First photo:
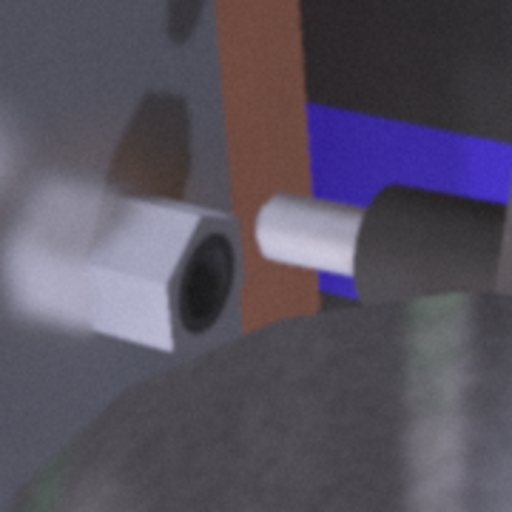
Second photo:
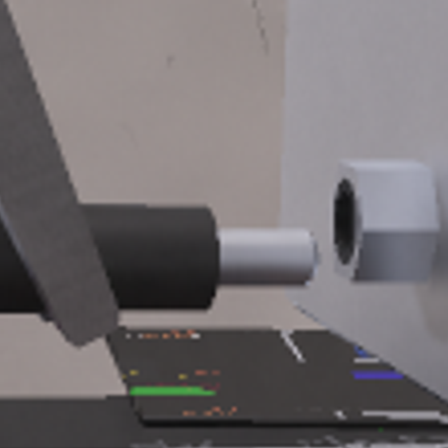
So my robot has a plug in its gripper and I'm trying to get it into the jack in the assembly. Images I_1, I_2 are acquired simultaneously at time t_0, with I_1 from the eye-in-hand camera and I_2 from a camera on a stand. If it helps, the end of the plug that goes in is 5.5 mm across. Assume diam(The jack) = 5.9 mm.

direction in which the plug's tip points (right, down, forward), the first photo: [-0.89, -0.12, 0.44]
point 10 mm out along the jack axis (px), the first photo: [311, 311]
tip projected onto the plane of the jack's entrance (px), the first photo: [220, 211]
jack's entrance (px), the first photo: [206, 283]
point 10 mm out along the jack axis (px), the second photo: [246, 221]
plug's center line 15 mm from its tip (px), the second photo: [163, 258]
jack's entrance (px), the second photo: [345, 221]
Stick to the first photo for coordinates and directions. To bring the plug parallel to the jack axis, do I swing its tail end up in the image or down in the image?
down
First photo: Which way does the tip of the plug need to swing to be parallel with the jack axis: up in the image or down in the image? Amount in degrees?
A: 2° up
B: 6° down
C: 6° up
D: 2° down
A
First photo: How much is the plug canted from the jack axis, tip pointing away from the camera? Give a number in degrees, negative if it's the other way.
3
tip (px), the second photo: [312, 258]
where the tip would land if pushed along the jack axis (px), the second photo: [359, 258]
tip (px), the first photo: [268, 223]
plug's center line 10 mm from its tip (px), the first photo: [374, 244]
